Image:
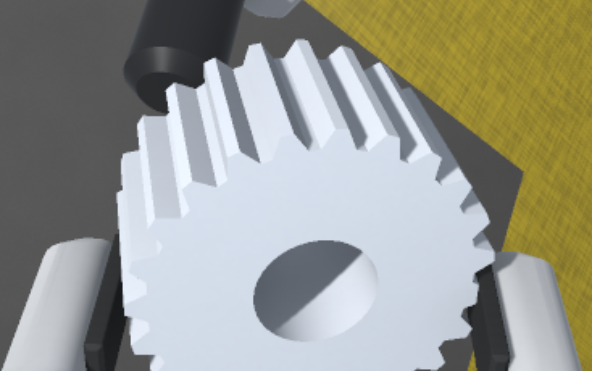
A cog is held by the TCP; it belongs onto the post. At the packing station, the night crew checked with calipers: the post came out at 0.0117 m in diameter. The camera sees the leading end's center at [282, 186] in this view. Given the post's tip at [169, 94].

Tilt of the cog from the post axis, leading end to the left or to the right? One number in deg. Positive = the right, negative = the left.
-14
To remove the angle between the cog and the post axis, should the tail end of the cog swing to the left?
yes
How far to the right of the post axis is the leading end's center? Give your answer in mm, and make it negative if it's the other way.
14.7
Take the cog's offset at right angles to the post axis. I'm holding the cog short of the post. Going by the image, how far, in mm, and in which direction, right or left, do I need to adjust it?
14.7 mm, left
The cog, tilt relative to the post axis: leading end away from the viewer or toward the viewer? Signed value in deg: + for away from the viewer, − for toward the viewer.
25
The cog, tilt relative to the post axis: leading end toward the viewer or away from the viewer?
away
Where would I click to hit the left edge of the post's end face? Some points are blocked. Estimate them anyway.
[136, 86]
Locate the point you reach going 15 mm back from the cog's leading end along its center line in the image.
[309, 271]
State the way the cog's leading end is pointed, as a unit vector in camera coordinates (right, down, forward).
[-0.23, -0.47, 0.85]
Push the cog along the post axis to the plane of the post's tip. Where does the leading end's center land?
[296, 110]
